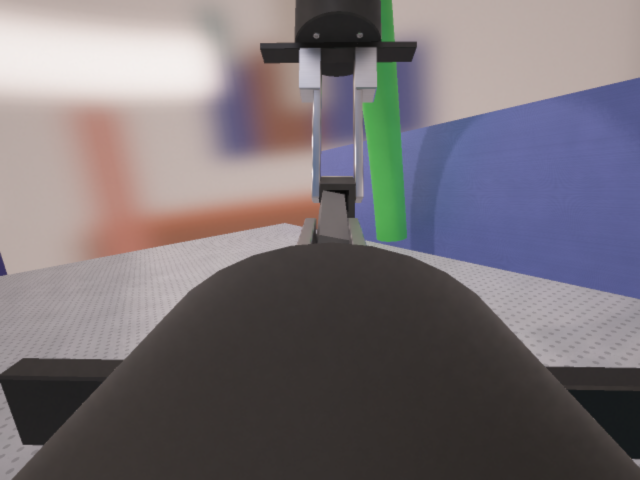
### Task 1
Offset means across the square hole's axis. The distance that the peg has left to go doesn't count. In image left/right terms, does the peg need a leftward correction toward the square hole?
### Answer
No
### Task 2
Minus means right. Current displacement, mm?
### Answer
4.4 mm
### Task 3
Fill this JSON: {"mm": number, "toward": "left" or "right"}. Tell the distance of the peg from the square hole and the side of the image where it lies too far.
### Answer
{"mm": 4.4, "toward": "left"}
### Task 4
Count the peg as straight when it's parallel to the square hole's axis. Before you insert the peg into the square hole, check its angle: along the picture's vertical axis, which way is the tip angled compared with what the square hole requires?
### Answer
Up
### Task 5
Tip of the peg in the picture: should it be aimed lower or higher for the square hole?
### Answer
lower
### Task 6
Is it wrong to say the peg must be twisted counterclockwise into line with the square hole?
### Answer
No
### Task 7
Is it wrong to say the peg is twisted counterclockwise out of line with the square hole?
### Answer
Yes
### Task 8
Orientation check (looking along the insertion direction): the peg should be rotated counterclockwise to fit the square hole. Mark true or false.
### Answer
True
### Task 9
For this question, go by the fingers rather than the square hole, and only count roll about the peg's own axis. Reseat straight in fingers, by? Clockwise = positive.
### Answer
-11°
